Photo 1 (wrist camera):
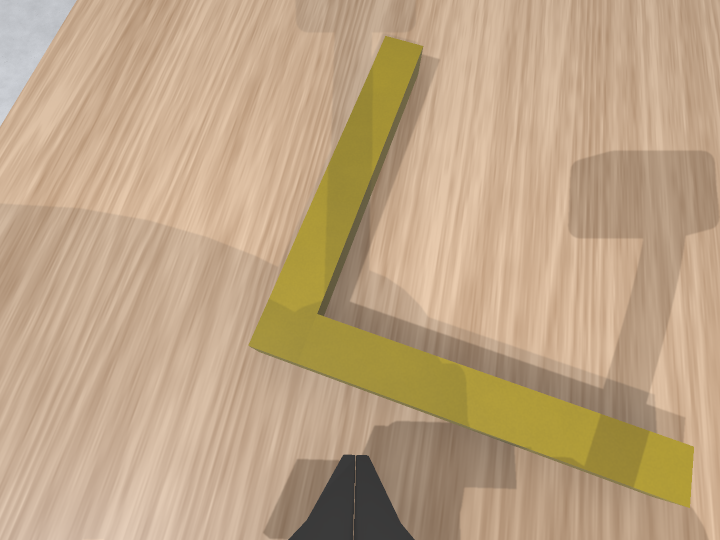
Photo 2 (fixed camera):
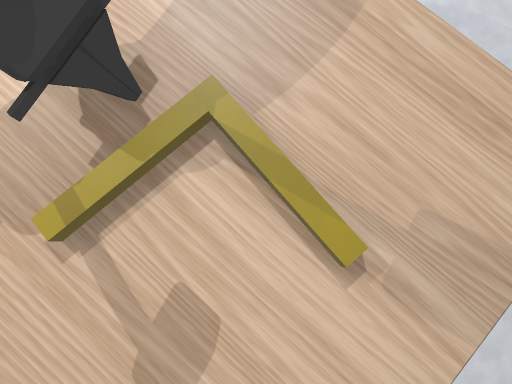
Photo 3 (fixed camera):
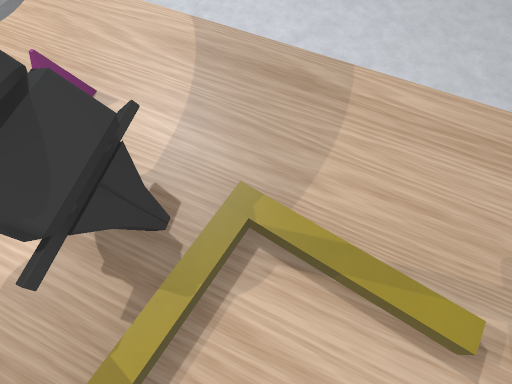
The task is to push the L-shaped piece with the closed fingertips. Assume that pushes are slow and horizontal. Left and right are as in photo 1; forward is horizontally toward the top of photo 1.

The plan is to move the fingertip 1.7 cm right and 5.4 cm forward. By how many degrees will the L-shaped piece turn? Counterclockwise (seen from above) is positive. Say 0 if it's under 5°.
0
